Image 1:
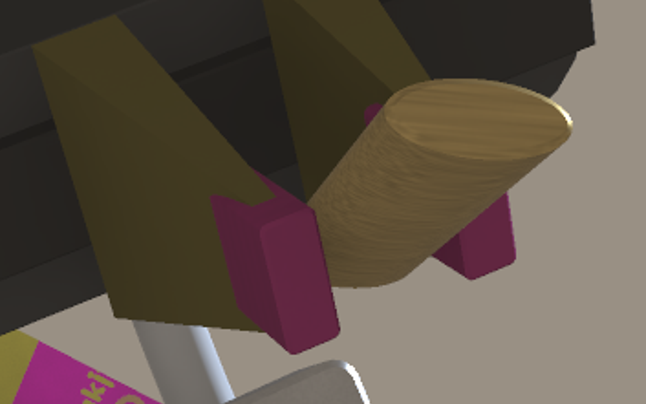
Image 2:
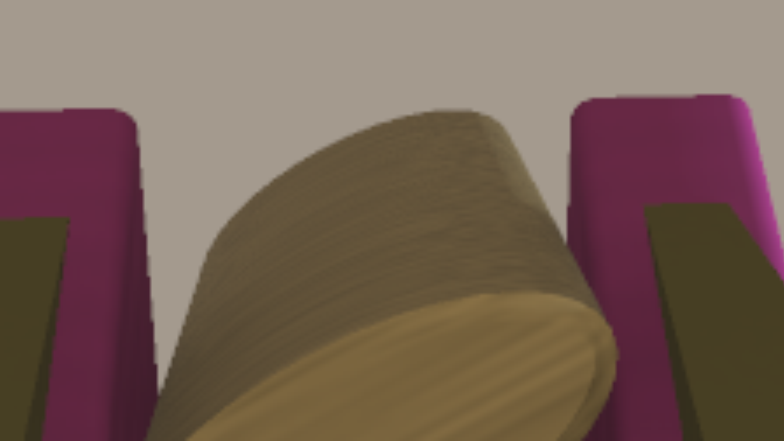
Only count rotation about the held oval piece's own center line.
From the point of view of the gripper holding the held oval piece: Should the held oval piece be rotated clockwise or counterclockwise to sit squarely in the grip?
Clockwise
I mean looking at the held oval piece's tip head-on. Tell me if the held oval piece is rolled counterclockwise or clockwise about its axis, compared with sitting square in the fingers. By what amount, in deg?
26.1° clockwise
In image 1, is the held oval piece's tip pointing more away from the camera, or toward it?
Toward
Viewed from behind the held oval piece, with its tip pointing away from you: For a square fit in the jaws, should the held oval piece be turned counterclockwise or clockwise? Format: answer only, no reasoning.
Clockwise
